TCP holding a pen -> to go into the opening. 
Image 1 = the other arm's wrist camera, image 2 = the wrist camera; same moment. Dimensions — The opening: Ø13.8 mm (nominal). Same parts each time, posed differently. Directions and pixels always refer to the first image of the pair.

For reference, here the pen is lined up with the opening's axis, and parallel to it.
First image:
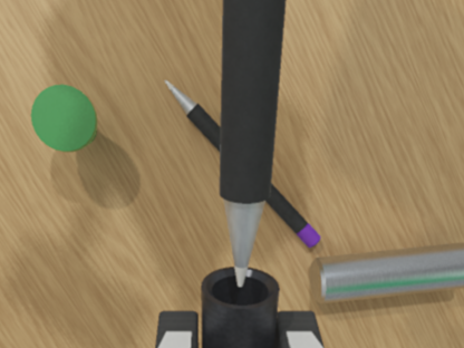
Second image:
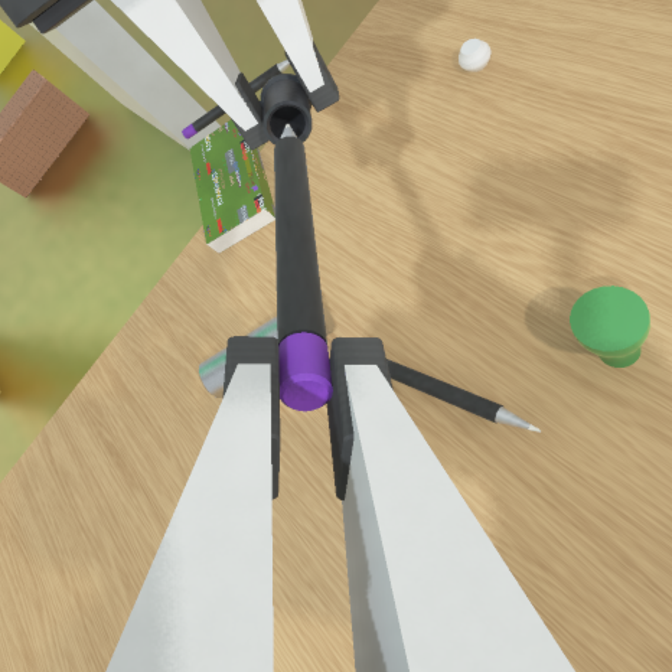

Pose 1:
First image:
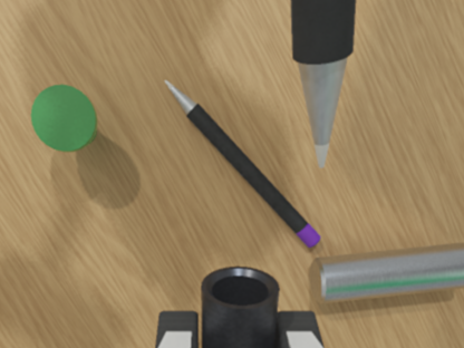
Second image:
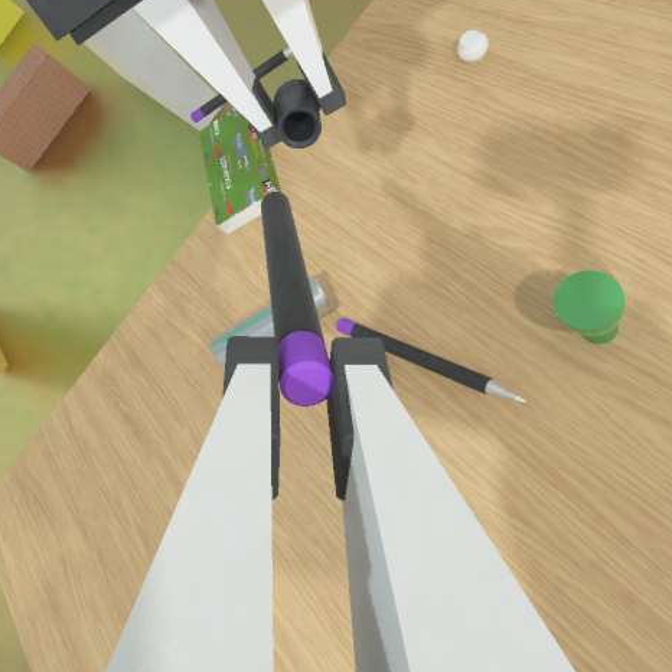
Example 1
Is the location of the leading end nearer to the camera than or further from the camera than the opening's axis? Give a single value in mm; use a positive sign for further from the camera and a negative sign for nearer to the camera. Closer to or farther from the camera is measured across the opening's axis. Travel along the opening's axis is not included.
+7.9

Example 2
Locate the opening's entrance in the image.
(240, 286)
